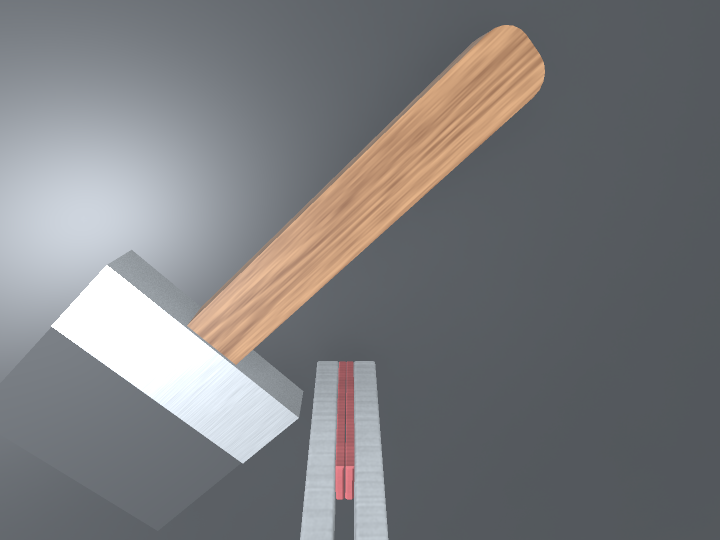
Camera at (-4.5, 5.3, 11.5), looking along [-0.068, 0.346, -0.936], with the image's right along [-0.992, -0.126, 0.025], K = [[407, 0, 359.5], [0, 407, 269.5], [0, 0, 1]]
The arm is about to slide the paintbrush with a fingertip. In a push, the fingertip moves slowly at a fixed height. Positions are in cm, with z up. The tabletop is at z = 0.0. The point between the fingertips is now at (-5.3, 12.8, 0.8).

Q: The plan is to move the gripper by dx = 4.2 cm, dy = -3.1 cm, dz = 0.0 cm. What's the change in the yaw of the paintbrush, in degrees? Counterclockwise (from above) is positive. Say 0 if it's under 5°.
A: 25
